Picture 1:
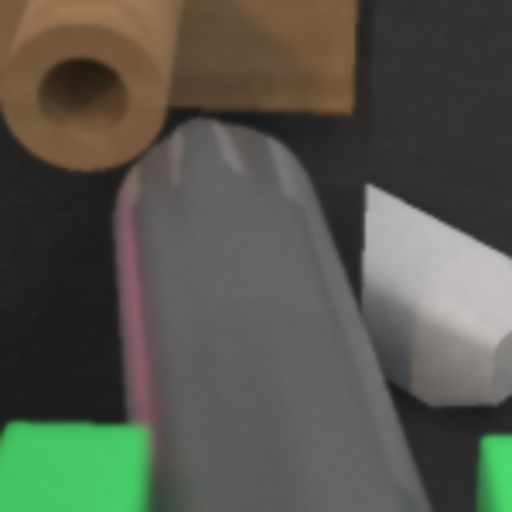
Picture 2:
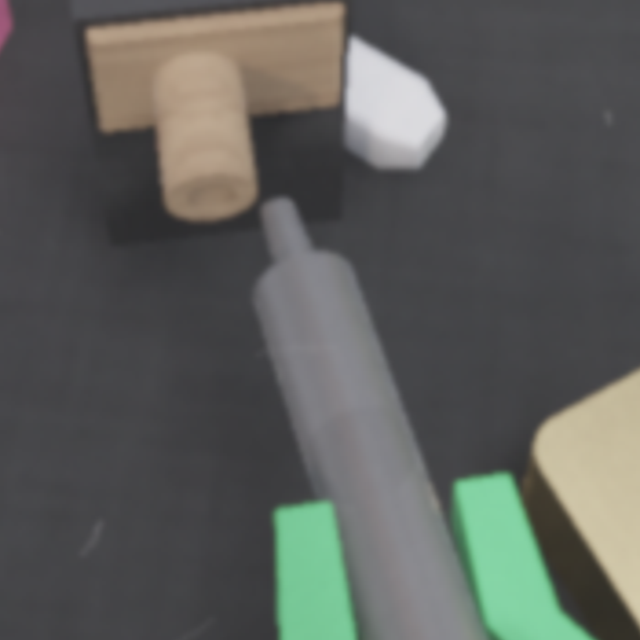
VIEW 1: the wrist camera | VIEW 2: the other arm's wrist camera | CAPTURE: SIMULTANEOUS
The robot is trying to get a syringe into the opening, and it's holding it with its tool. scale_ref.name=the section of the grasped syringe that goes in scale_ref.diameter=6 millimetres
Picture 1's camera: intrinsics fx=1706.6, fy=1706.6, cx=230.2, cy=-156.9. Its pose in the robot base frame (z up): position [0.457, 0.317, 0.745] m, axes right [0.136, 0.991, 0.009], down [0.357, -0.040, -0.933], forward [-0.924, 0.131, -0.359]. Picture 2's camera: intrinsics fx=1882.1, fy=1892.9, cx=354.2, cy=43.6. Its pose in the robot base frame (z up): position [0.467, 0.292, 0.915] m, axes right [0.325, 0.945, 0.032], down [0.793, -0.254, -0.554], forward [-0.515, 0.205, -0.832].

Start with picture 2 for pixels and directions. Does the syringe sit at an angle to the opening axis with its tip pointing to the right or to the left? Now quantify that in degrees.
left, 8°
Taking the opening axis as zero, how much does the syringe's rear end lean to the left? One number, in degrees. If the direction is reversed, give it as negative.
-8
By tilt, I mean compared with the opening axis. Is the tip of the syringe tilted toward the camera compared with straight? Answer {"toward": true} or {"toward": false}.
{"toward": false}
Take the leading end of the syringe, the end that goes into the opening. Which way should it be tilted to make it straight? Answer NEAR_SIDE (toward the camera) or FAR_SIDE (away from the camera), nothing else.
NEAR_SIDE
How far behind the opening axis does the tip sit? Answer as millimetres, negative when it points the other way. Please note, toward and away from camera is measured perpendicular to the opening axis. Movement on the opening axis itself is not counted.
3.6
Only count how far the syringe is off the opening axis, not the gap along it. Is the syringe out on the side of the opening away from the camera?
Yes
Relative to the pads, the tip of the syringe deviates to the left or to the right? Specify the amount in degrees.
left, 7°
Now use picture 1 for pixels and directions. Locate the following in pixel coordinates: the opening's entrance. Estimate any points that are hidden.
(83, 97)
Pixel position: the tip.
(200, 147)
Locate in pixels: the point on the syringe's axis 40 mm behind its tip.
(258, 416)
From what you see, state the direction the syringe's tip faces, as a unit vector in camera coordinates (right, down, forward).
[-0.10, -0.19, 0.98]
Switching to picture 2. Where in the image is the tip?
(277, 209)
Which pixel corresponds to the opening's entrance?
(211, 196)
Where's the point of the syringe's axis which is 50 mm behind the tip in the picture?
(379, 508)
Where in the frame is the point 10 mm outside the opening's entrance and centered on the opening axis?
(218, 259)
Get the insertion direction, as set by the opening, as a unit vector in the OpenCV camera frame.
[-0.15, -0.83, 0.54]
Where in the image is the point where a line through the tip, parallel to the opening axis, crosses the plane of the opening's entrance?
(275, 200)
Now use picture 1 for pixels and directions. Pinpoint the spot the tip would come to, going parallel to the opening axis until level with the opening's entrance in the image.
(201, 137)
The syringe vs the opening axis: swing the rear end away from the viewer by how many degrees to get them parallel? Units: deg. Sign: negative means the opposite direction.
11
